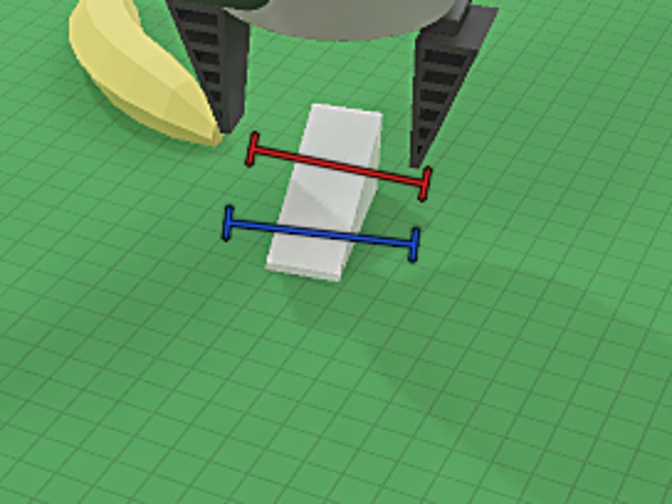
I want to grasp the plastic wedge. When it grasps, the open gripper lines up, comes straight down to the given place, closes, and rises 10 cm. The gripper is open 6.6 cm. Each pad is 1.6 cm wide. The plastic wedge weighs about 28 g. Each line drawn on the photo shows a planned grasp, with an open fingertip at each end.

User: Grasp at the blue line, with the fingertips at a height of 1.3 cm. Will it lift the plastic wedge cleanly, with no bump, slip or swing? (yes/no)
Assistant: no
